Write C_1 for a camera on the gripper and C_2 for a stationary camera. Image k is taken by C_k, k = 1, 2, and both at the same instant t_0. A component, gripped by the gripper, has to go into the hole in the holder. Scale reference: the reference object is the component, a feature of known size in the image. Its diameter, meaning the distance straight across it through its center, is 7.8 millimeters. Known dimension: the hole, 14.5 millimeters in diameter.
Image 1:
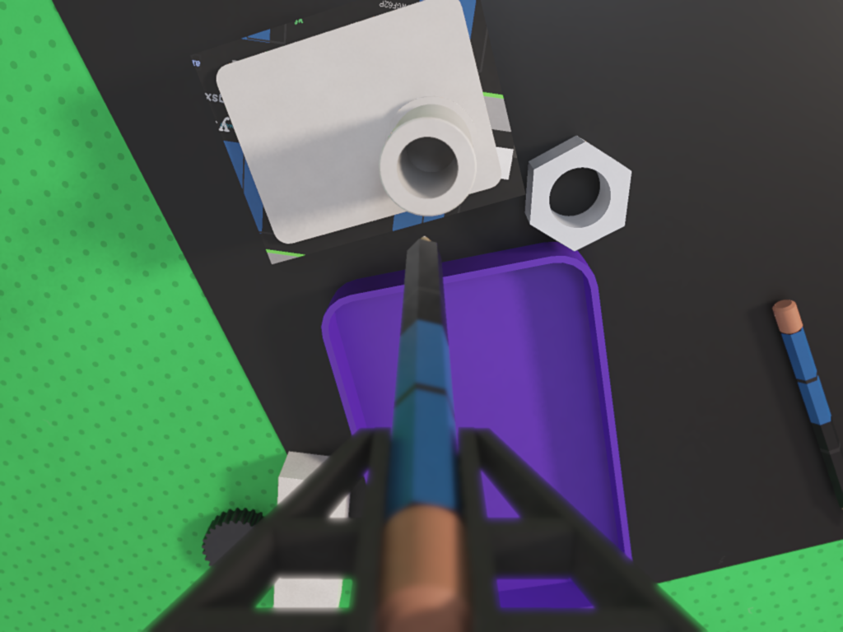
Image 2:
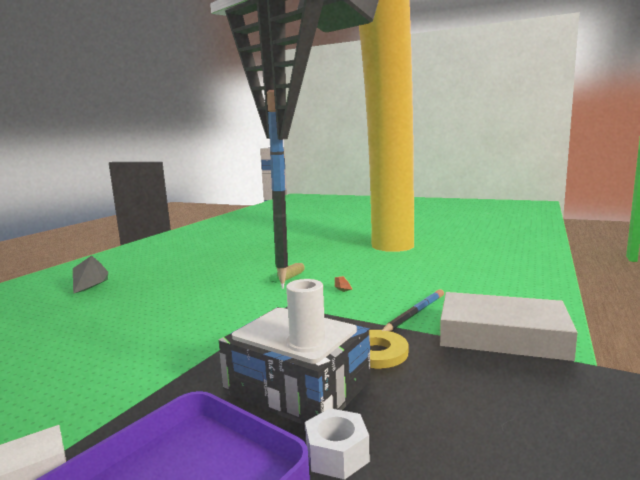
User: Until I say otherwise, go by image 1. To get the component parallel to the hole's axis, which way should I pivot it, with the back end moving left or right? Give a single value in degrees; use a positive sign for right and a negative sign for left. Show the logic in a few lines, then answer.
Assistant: Leading end at (424, 237)
50 mm back along its center line: (424, 316)
If it were straight, that would be at (414, 316)
The difference has a component of 10.4 px right
At about 5.84 px/mm, that's 10.4 / 5.84 = 1.8 mm
Its back end leans asin(1.8 / 50) = 2° that way, so its leading end points left
So: -2

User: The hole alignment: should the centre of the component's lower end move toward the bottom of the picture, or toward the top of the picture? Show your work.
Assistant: Leading end at (424, 237), hole at (427, 168)
Gap along the axis ≈ 2.0 mm
Pushed straight in, it lands at (424, 235)
Its miss has a component of 67.3 px toward the bottom of the picture
Scale that way ≈ 4.14 px/mm
Offset = 67.3 / 4.14 = 16.3 mm
So: Up
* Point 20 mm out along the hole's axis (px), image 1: (424, 184)
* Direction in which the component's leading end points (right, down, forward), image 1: [0.00, -0.38, 0.93]
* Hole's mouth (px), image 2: (304, 285)
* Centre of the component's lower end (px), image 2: (282, 288)
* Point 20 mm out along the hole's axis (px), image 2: (302, 254)
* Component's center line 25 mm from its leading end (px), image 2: (281, 249)
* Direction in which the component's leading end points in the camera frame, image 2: [0.02, 0.97, 0.25]
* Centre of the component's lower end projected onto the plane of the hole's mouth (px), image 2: (282, 291)
